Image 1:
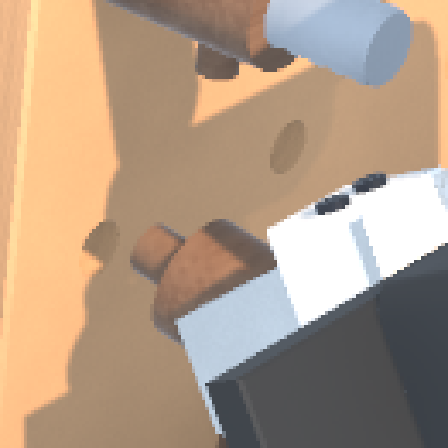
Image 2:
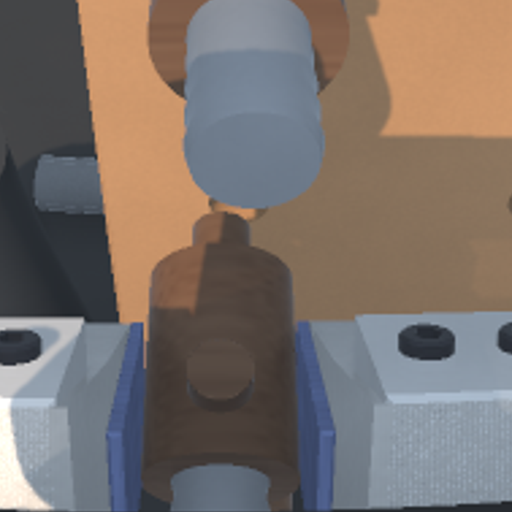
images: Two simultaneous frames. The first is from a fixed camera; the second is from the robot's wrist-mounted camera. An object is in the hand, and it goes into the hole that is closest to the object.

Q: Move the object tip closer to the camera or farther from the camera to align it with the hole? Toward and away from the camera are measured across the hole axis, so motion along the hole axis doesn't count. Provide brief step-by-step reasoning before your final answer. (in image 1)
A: Image 1: leading end at [147, 246], hole at [99, 248]
Image 2: leading end at [221, 228], hole at [239, 202]
Let g be the gap along the axis, d the offset away from image 1's camera, and s the offset downward in image 1
s ≈ -3.2 mm
In image 1 it looks 6.0 mm out along the axis: 0.86 g + 0.51 d = 6.0
In image 2 it looks -2.5 mm across the axis (right is positive): 0.8 d - 0.6 s = -2.5
Solving: g = 10.3 mm, d = -5.5 mm
Answer: farther
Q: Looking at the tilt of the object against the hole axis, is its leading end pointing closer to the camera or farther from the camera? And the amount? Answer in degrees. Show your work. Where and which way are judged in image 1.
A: If it were straight, the object would be seen about 60° from end-on
It's seen about 63° from end-on
Its tail end leans 63 - 60 = 3° farther from the camera, so its leading end points closer to the camera
Answer: 3° closer
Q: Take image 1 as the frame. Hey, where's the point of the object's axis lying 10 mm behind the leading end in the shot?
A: [202, 281]
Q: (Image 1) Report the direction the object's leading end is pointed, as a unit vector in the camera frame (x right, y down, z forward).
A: [-0.70, -0.47, 0.54]
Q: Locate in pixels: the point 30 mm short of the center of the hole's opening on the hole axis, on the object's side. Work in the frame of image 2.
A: [243, 376]
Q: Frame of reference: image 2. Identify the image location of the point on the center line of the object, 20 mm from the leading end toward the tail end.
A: [221, 361]
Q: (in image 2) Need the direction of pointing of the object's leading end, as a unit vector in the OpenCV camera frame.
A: [0.02, -0.81, 0.59]
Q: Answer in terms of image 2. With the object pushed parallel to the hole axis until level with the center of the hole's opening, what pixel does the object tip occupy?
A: [220, 173]
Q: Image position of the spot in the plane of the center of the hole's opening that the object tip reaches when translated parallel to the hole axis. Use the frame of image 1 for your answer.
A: [90, 219]
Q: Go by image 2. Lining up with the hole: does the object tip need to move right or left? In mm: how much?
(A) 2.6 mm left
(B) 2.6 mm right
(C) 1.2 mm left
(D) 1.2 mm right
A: B
